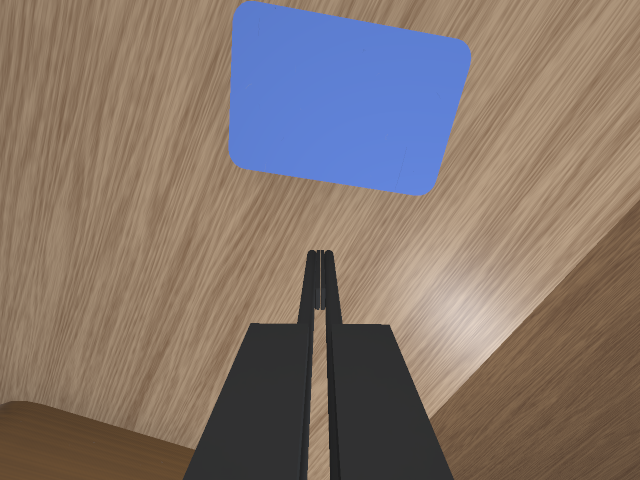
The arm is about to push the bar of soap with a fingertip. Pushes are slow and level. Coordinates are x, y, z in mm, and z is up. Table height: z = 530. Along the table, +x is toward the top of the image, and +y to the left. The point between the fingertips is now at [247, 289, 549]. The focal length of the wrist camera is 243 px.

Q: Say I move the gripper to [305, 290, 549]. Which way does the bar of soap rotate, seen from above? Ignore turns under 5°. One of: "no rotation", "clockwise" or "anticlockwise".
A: clockwise
